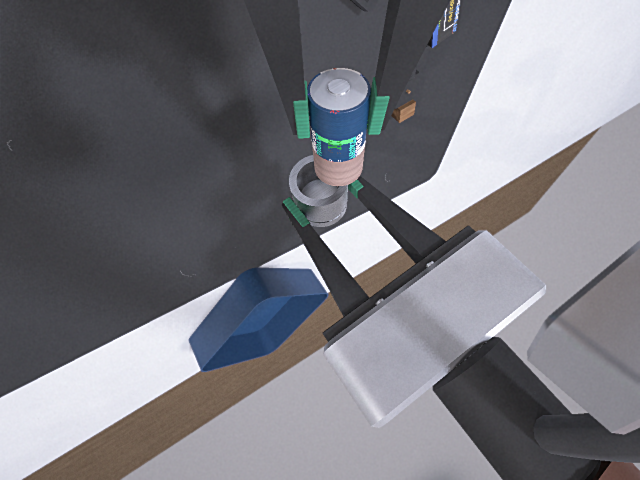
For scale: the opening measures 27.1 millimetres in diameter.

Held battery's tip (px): (338, 166)
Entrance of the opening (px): (318, 179)
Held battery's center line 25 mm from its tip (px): (338, 133)
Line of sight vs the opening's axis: 30.6 degrees
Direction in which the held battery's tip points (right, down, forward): [0.05, 0.43, 0.90]
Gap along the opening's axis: 21.6 mm
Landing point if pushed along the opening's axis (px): (338, 186)

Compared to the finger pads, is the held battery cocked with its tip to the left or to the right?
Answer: Right

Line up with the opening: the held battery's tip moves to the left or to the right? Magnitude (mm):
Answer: 11.9 mm left

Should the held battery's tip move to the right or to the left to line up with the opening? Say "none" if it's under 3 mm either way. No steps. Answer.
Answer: Left

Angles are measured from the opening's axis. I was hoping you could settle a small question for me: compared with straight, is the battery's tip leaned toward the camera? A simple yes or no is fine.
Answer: Yes

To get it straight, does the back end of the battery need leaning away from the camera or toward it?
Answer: Toward the camera

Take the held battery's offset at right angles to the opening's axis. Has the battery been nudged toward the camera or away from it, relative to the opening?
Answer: Toward it

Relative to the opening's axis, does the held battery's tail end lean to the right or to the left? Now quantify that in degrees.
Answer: 0.5 degrees right
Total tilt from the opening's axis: 5.4 degrees
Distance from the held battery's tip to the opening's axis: 13.1 mm
